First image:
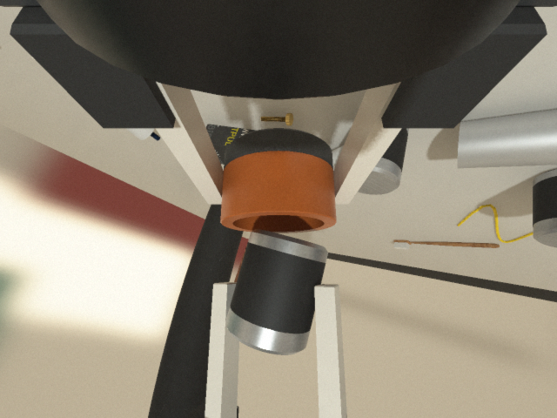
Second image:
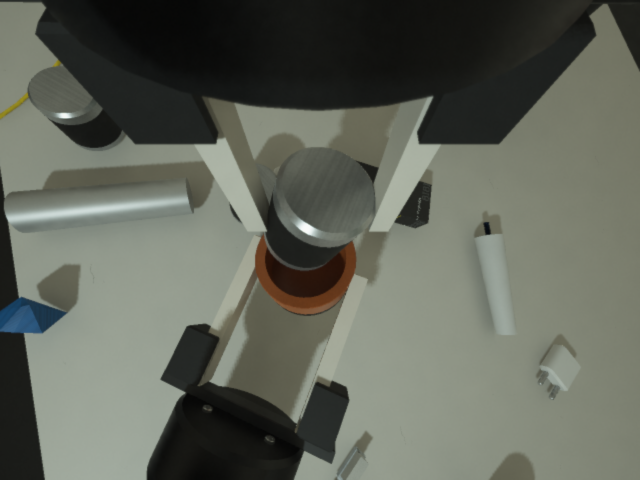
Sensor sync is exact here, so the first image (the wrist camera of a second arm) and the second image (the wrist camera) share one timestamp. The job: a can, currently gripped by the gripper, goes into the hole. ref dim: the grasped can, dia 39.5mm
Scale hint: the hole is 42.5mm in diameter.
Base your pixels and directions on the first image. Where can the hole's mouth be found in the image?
(278, 225)
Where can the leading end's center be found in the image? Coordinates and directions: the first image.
(290, 238)
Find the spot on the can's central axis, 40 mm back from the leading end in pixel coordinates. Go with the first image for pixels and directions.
(269, 319)
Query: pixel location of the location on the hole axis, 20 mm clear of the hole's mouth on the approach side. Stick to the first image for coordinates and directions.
(278, 268)
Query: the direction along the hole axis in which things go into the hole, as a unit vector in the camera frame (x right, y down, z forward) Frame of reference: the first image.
[0.00, -0.97, 0.25]
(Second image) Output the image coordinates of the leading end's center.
(301, 234)
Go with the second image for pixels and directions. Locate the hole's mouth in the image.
(305, 256)
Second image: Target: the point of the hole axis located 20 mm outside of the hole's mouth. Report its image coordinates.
(303, 243)
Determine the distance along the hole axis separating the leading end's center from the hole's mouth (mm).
5.0 mm
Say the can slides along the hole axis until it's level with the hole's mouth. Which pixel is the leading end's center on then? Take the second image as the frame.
(302, 238)
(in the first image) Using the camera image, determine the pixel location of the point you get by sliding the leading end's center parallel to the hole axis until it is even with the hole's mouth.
(289, 228)
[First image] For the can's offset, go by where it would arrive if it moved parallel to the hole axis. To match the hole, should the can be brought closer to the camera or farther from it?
Closer
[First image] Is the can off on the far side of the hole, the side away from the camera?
Yes
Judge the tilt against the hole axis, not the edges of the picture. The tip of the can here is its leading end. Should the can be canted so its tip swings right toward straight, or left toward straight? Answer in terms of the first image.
Left
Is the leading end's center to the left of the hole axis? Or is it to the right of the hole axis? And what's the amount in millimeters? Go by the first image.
right, 5.6 mm
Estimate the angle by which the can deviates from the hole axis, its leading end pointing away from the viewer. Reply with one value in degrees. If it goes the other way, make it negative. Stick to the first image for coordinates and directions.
-5
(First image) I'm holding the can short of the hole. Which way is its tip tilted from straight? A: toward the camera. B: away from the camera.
A
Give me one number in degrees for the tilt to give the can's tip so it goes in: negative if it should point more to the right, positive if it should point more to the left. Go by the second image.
-16°
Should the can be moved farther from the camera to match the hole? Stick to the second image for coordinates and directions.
No
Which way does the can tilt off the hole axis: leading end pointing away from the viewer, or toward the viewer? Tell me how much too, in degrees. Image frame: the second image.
away, 3°
